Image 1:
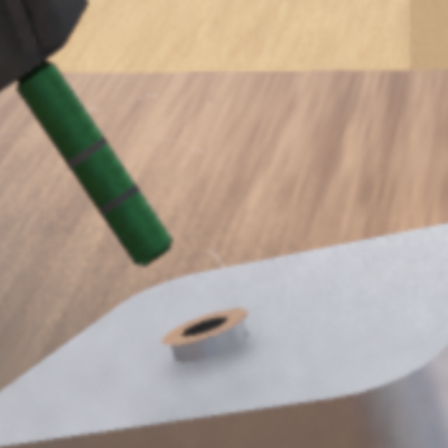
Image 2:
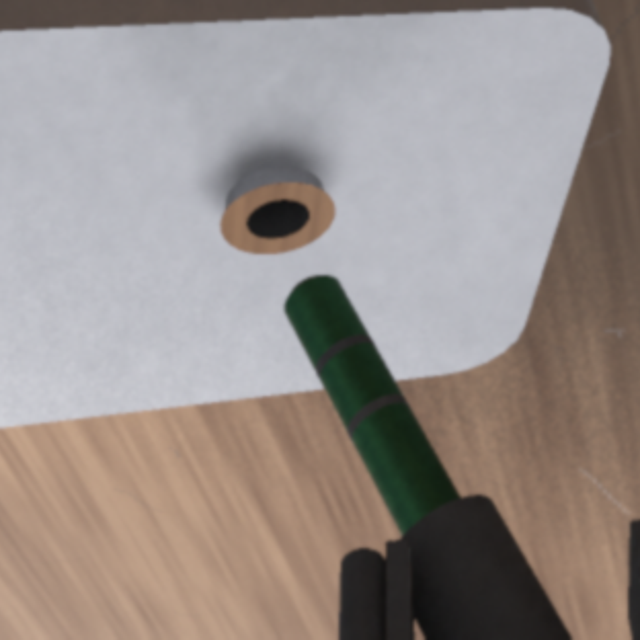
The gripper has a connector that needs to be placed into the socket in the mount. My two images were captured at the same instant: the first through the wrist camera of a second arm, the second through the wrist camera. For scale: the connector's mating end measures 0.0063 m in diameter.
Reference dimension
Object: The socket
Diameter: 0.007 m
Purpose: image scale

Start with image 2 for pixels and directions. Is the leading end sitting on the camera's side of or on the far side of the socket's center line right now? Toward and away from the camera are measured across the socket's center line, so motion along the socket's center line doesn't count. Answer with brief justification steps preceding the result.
Image 2: leading end at (308, 290), socket at (278, 219)
Image 1: leading end at (157, 257), socket at (204, 326)
Let g be the gap along the axis, d the offset away from image 2's camera, and s the offset to the right in image 2
s ≈ 2.0 mm
In image 2 it looks 7.8 mm out along the axis: 0.8 g + 0.6 d = 7.8
In image 1 it looks 11.0 mm out along the axis: 0.97 g + 0.22 d + 0.1 s = 11.0
Solving: g = 11.7 mm, d = -2.6 mm
=> camera's side
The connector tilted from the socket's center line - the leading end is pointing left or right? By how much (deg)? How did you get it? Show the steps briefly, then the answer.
Leading end at (308, 290)
30 mm back along its center line: (441, 535)
If it were straight, that would be at (355, 571)
The difference has a component of 92.0 px right
At about 11.22 px/mm, that's 92.0 / 11.22 = 8.2 mm
Its tail end leans asin(8.2 / 30) = 16° that way, so its leading end points left
=> 16° left
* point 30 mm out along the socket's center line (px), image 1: (132, 120)
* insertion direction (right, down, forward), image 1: [0.32, 0.88, 0.34]
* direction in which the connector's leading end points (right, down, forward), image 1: [0.56, 0.80, 0.22]
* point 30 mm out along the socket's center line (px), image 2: (317, 469)
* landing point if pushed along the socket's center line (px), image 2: (293, 200)
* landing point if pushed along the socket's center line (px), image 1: (185, 336)
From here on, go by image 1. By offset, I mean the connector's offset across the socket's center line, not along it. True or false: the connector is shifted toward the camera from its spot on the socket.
True
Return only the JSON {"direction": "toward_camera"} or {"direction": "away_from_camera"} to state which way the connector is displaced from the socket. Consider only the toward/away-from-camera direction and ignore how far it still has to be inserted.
{"direction": "toward_camera"}
